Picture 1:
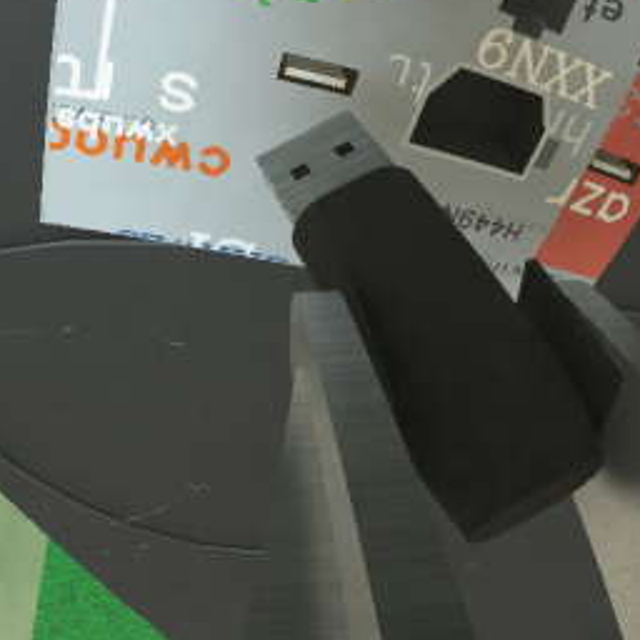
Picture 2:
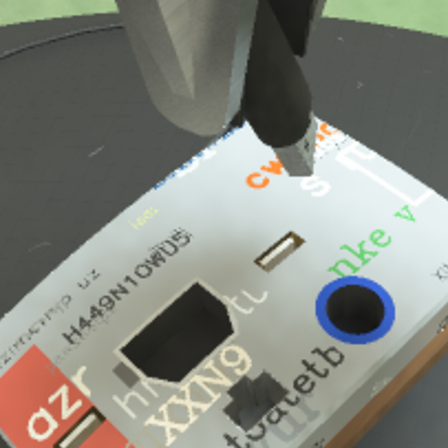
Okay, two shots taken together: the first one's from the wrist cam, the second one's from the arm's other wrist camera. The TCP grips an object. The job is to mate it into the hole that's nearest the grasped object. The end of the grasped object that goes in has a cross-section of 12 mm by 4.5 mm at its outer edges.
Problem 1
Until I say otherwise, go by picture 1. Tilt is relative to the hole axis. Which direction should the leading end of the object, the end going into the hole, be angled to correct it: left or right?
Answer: right

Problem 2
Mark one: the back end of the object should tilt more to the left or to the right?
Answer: left

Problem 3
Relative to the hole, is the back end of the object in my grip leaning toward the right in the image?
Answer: Yes

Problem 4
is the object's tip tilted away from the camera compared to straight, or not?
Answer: no

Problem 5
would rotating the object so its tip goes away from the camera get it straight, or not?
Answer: yes

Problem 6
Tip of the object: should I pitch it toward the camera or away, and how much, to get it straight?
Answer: Away, 10°

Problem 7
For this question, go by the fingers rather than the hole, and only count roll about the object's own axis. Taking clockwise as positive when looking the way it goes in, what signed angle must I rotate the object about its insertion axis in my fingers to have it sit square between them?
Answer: 21°

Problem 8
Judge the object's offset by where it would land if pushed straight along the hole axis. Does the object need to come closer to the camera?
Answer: No.

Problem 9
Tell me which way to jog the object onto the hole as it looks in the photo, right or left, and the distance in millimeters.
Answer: Right, 3.8 millimeters

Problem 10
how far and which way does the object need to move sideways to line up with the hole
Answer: 3.8 mm right

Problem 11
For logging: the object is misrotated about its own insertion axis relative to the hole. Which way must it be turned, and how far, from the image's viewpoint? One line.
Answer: clockwise 36 degrees
